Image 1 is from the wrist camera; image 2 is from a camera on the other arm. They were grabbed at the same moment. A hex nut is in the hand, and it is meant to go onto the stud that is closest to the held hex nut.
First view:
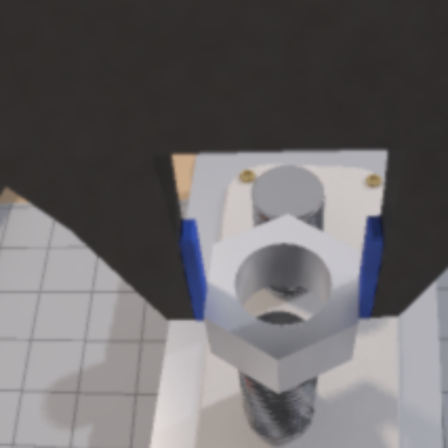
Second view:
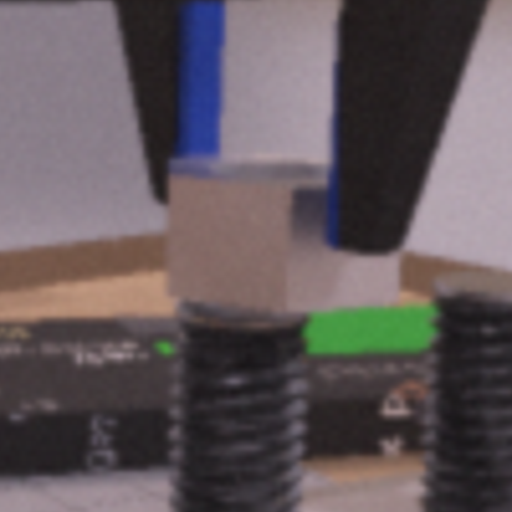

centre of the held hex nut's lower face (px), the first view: [283, 321]
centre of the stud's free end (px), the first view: [277, 345]
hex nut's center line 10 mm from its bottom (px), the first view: [283, 293]
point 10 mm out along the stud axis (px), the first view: [276, 318]
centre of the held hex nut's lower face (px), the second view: [277, 288]
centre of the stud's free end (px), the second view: [242, 304]
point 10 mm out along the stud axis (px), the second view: [246, 217]
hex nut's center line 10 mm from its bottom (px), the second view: [281, 201]
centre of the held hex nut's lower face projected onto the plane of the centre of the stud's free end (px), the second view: [277, 303]
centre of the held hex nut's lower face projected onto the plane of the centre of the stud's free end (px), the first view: [283, 326]
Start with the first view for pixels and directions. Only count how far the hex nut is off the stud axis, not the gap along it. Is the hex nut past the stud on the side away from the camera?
Yes
